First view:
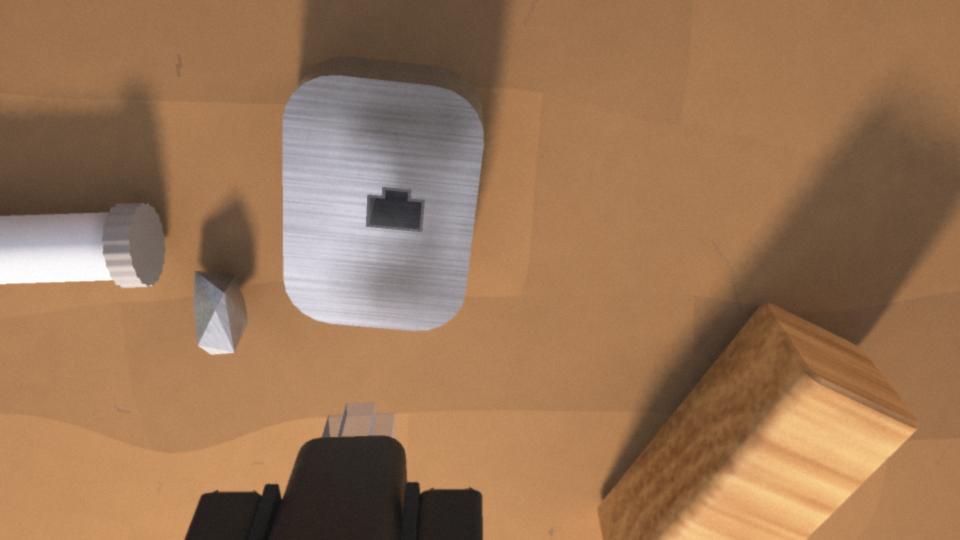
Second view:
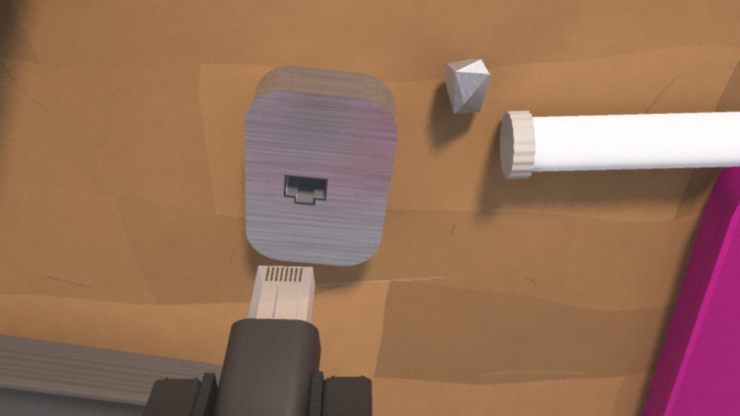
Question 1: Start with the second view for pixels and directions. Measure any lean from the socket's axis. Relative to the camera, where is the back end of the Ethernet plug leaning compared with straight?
Away from the camera
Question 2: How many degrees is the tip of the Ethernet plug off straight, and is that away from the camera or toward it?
12°, toward the camera
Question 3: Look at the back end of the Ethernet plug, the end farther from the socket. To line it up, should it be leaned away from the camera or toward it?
Toward it
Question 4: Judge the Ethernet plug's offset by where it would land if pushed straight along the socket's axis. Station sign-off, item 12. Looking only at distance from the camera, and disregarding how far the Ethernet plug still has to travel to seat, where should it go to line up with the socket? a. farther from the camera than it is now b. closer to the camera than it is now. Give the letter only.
a
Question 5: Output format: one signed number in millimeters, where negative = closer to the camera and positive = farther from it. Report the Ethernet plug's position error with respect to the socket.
-16.4
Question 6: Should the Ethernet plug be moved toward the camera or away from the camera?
away from the camera
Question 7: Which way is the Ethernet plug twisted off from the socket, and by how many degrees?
Counterclockwise, 7°
